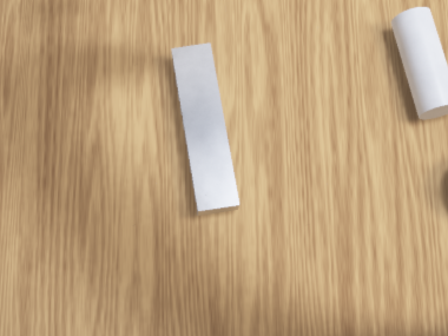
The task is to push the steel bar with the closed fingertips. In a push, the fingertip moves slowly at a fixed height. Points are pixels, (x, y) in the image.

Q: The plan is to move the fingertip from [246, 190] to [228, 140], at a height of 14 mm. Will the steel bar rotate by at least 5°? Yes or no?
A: No
